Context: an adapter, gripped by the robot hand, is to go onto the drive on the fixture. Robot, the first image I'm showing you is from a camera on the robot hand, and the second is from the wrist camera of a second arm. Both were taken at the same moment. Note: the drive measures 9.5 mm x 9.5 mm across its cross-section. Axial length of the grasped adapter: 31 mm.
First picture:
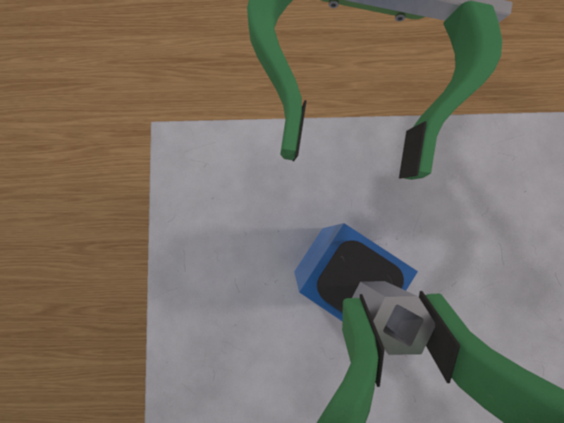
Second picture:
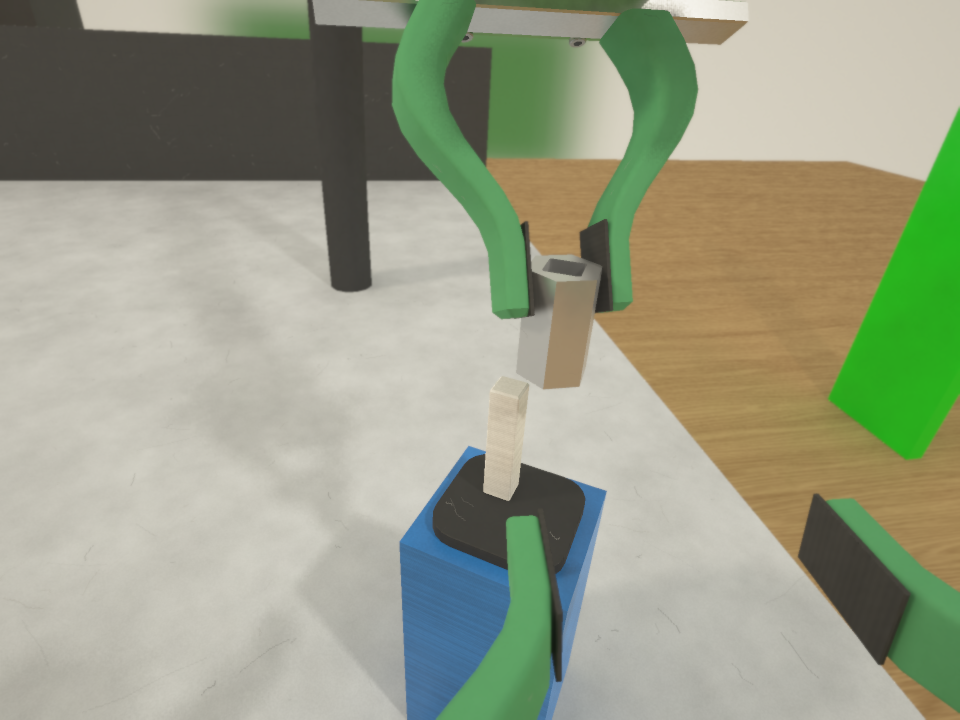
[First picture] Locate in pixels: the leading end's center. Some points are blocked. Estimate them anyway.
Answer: (373, 302)

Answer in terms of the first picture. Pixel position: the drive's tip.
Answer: (389, 314)

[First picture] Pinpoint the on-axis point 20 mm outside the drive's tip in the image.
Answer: (407, 328)

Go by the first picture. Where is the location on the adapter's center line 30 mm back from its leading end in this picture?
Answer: (401, 324)

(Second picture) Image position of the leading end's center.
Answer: (551, 371)

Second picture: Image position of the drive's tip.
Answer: (510, 385)

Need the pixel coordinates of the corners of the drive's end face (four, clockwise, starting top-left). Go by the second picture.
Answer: (502, 375), (527, 382), (518, 396), (492, 389)

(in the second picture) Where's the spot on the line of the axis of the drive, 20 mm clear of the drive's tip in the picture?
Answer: (515, 326)

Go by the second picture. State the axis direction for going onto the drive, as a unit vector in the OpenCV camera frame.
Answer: [-0.04, 0.87, 0.50]

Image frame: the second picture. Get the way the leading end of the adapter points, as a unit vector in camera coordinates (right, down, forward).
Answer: [-0.04, 0.87, 0.50]

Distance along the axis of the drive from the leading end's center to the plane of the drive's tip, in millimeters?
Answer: 9.0 mm

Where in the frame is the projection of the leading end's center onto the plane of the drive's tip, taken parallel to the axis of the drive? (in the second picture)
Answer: (547, 397)

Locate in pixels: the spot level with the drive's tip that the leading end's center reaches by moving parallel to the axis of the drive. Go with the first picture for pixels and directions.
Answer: (367, 298)

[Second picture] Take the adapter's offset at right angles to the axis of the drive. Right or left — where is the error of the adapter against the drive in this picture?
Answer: Right

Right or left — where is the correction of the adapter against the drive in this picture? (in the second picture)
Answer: Left

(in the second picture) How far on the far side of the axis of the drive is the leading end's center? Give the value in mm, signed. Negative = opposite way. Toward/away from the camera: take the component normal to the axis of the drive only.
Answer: -3.8

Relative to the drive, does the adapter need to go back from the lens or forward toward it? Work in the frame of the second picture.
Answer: Back from the lens, 3.8 mm.

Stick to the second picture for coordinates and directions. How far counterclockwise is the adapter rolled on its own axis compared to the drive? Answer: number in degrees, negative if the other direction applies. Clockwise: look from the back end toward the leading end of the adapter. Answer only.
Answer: 5.0

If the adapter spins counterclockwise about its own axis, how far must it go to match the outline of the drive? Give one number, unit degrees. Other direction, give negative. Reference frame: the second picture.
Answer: -5.0

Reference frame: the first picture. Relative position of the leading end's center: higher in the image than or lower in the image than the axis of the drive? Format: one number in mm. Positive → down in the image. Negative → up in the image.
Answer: -7.1
